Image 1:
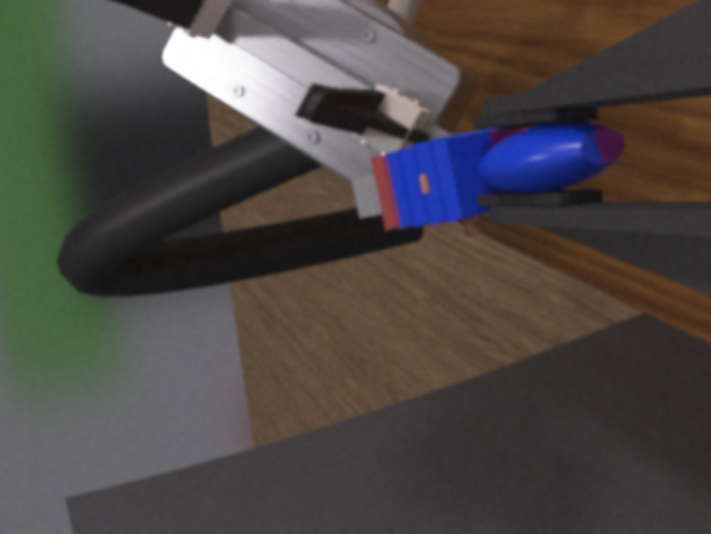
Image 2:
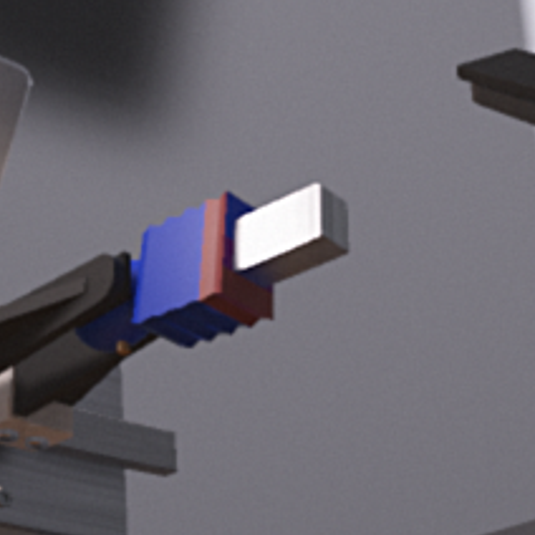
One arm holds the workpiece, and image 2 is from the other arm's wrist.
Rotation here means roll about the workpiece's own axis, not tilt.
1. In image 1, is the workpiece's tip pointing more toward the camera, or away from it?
away
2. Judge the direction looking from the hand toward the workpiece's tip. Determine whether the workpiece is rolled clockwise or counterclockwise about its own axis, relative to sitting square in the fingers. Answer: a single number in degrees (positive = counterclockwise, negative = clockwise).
+6.5
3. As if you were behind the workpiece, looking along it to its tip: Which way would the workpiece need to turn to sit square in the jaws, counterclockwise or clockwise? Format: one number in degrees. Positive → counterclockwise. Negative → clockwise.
-6.5
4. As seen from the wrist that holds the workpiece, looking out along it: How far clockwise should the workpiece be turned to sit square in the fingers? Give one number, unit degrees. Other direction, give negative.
+6.5
